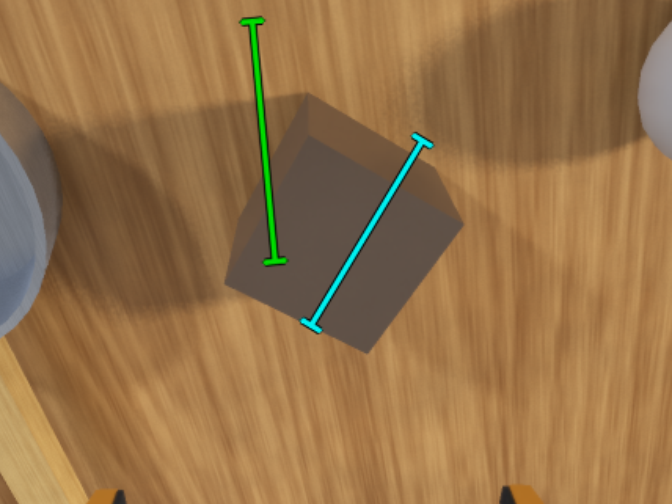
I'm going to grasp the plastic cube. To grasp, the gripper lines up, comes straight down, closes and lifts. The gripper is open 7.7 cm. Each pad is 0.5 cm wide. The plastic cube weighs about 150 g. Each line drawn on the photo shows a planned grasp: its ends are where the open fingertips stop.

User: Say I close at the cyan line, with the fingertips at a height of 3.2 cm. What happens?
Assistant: It's held firmly, and lifts cleanly.
